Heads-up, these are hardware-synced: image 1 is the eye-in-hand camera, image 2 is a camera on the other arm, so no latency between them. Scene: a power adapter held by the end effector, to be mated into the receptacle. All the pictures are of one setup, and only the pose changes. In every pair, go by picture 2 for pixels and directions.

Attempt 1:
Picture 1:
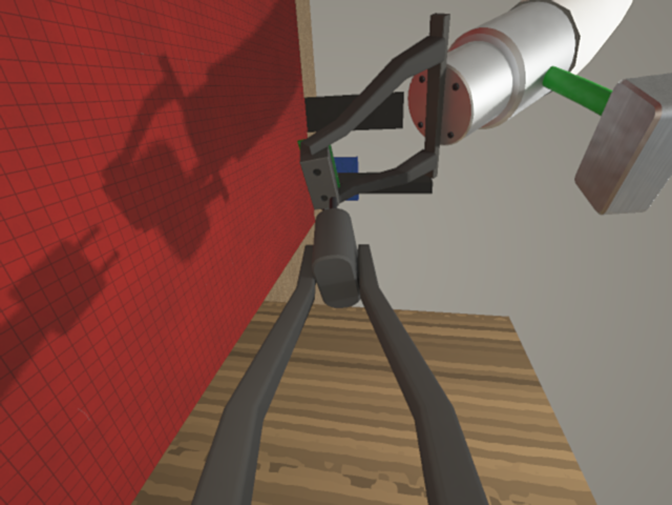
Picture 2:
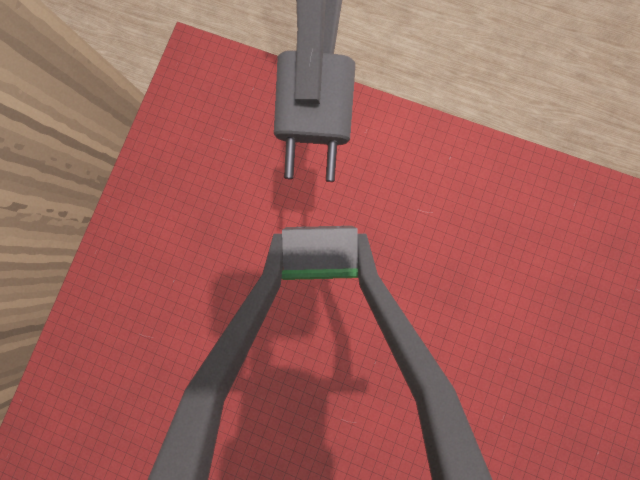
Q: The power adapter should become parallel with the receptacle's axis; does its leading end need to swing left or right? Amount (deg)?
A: Right, 5 deg
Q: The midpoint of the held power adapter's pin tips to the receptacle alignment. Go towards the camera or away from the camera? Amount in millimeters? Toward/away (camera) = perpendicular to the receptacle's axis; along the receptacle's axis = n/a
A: Away, 7.7 mm
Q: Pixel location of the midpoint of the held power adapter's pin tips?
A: (309, 180)
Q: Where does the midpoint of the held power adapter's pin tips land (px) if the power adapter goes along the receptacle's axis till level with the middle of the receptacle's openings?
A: (310, 228)
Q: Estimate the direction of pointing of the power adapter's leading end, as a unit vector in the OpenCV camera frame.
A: [-0.07, 0.99, 0.08]

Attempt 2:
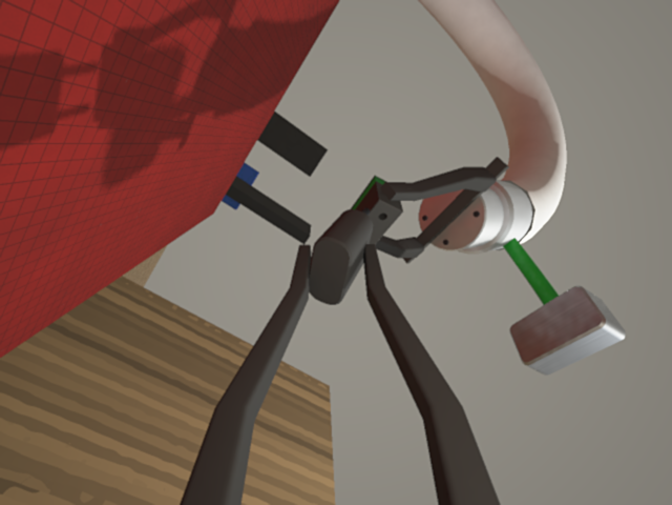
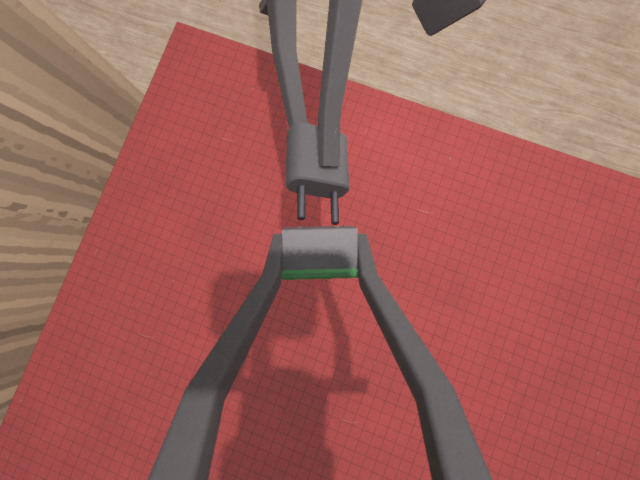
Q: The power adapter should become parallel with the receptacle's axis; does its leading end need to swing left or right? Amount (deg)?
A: 0 deg
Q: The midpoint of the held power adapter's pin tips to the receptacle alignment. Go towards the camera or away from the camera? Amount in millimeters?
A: Towards, 7.4 mm
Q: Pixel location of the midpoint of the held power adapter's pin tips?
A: (318, 221)
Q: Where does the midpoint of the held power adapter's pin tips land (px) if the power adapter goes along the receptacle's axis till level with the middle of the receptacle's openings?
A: (318, 226)
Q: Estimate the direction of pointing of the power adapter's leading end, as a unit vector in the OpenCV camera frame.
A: [0.01, 0.95, -0.31]
